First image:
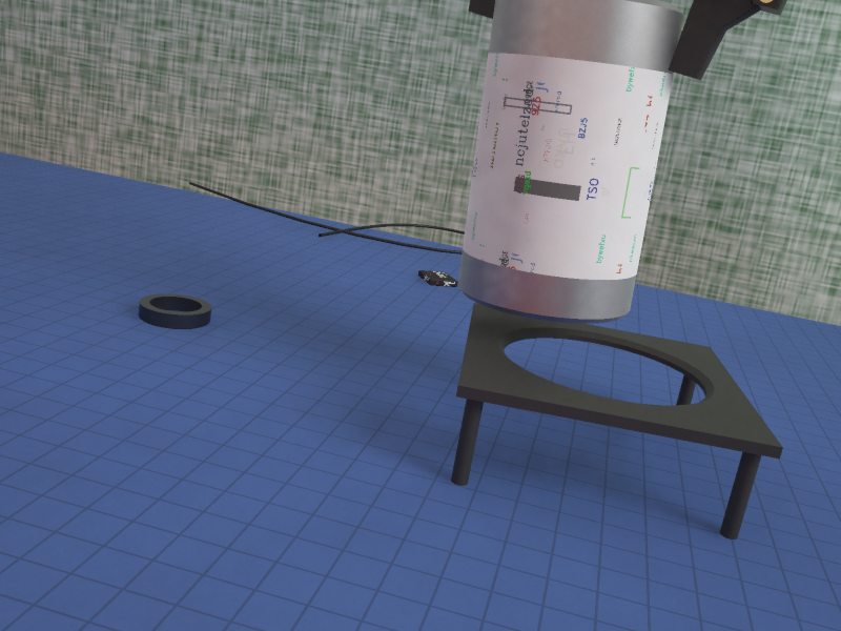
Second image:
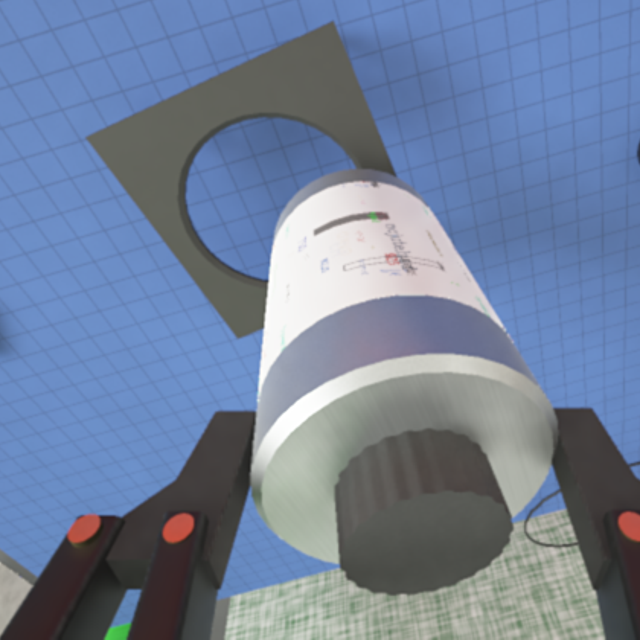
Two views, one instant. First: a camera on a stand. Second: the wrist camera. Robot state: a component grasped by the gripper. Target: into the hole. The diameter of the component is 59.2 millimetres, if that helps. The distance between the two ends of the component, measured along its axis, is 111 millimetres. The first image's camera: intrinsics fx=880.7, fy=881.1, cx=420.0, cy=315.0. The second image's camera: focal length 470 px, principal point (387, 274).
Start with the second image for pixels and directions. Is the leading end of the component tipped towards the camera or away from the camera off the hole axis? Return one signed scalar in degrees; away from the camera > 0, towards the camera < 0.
0.5

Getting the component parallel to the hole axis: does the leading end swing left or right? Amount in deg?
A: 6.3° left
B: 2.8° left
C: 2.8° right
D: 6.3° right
C

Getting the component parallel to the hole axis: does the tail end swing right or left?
left

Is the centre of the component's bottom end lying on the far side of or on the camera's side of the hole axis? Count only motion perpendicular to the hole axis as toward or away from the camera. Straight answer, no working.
far side

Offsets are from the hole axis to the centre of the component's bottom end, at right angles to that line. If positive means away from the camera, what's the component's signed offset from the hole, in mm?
+7.5 mm

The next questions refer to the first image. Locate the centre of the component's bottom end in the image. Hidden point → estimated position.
(542, 300)

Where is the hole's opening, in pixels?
(604, 362)

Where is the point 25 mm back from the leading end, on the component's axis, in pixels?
(553, 229)

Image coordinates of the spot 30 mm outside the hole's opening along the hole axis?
(625, 273)

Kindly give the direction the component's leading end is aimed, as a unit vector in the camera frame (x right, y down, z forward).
[-0.12, 0.96, 0.25]

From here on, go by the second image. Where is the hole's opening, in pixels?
(277, 210)

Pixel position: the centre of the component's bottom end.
(356, 245)

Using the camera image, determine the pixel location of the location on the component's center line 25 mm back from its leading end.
(365, 281)

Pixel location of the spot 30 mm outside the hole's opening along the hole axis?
(269, 247)

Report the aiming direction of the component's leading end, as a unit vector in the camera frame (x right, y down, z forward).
[-0.16, -0.50, 0.85]

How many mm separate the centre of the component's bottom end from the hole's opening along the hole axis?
11.6 mm

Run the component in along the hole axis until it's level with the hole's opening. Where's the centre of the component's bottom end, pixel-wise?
(355, 232)

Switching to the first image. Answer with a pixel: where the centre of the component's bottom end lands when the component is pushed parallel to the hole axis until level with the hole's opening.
(535, 332)
